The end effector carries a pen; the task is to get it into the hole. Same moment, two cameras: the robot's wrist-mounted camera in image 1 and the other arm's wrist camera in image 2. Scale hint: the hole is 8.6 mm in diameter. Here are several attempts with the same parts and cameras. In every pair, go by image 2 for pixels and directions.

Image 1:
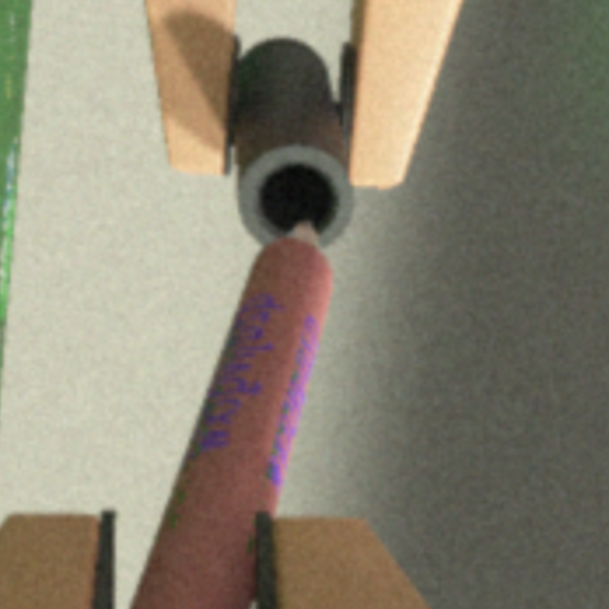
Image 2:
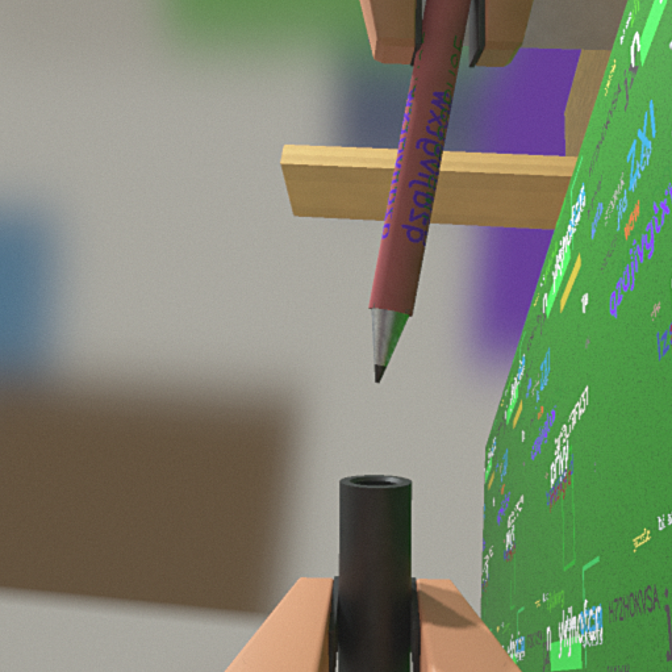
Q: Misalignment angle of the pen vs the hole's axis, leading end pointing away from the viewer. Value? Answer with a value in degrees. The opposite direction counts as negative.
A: -1.0
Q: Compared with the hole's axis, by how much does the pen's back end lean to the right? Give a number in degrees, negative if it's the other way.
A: +10.1
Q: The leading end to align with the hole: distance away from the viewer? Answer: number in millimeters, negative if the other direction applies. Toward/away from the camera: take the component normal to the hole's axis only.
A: +5
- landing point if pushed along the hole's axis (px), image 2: [376, 486]
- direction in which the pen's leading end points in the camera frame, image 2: [-0.18, 0.98, -0.03]

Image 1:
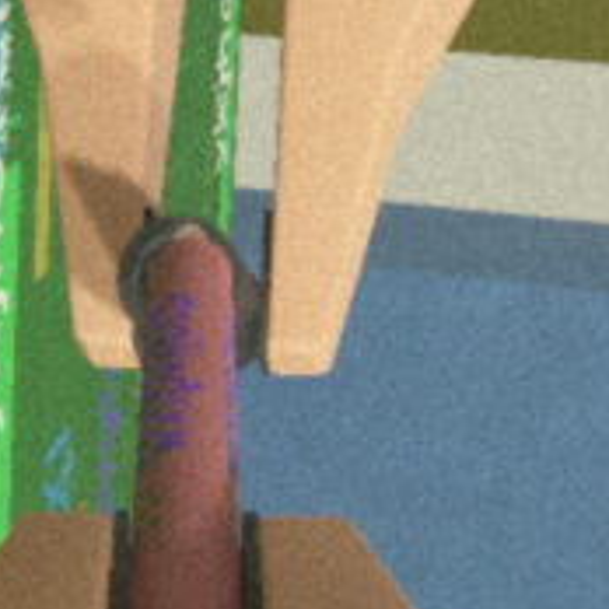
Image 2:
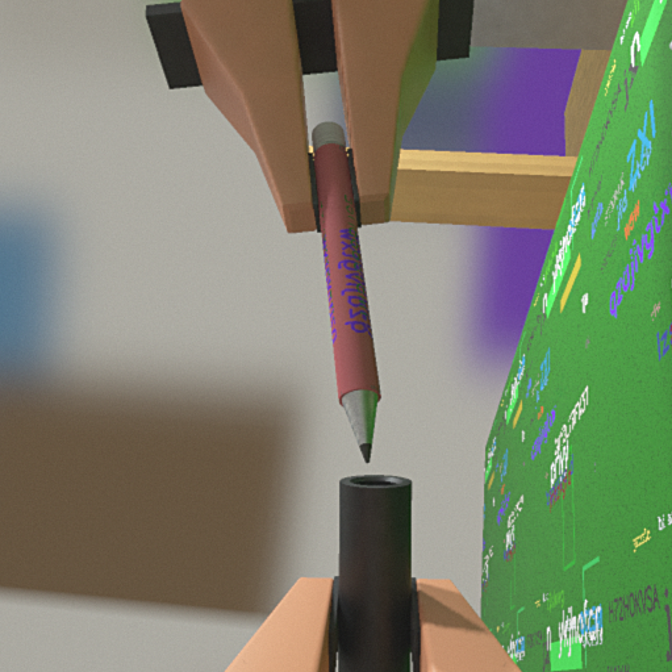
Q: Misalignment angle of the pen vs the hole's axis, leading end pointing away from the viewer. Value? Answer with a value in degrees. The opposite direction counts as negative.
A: -32.3
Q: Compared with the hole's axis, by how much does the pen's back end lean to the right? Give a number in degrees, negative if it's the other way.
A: -7.0
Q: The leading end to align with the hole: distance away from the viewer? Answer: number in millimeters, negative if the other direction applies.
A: +5
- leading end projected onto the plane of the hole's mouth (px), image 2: [367, 486]
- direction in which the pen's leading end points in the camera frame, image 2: [0.11, 0.83, -0.55]
